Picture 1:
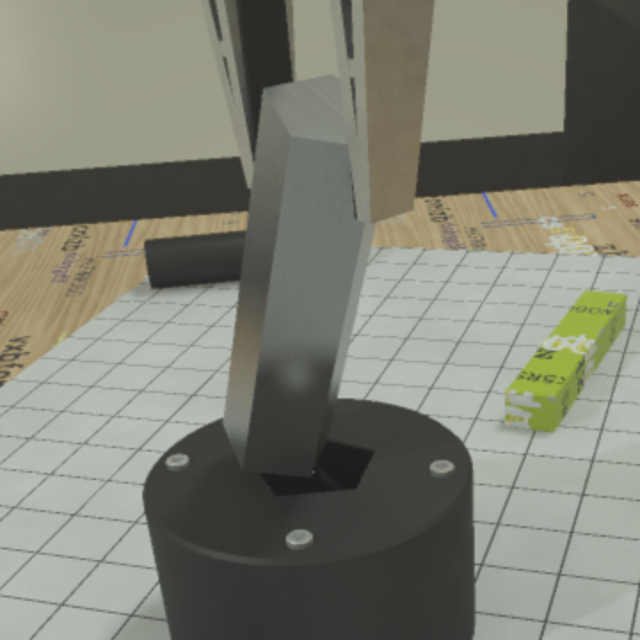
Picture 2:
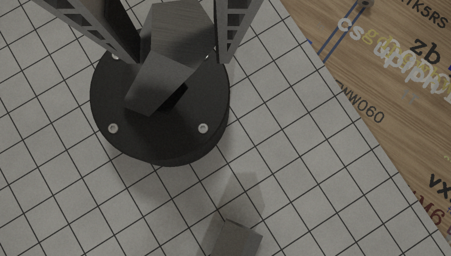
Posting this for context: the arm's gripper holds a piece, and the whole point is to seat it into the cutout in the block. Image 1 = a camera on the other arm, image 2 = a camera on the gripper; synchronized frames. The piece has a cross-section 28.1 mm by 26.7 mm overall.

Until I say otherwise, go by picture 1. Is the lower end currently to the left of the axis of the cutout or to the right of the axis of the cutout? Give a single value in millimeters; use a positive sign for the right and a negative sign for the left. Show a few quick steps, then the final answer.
Lower end at (276, 440), cutout at (314, 465)
Gap along the axis ≈ 5.6 mm
Pushed straight in, it lands at (279, 459)
Its miss has a component of 34.4 px to the left
Scale that way ≈ 3.84 px/mm
Offset = 34.4 / 3.84 = 9.0 mm
So: -9.0

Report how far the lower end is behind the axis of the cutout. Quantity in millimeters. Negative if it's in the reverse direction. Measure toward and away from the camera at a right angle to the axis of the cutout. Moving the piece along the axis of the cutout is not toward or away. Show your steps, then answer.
Picture 1: lower end at (276, 440), cutout at (314, 465)
Picture 2: lower end at (142, 92), cutout at (159, 87)
Let g be the gap along the axis, d the offset away from picture 1's camera, and s the offset to the right in picture 1
s ≈ -8.9 mm
In picture 1 it looks 7.4 mm out along the axis: 0.88 g + 0.48 d + 0.01 s = 7.4
In picture 2 it looks 3.1 mm out along the axis: 0.31 g + 0.88 d + 0.37 s = 3.1
Solving: g = 5.6 mm, d = 5.3 mm
So: 5.3

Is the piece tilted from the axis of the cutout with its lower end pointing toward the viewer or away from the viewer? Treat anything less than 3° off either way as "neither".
Away

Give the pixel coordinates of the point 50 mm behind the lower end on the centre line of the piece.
(304, 284)

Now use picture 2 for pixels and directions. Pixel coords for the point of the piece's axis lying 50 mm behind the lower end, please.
(159, 66)

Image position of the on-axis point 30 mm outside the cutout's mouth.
(150, 72)

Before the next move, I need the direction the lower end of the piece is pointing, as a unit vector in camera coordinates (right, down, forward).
[-0.37, 0.16, 0.92]

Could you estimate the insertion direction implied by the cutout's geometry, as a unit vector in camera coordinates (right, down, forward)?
[0.00, 0.16, 0.99]

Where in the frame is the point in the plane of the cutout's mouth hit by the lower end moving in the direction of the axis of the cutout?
(144, 95)

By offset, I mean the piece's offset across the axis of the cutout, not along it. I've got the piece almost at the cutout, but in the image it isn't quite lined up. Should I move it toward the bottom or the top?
top

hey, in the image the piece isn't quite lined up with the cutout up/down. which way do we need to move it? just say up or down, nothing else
up
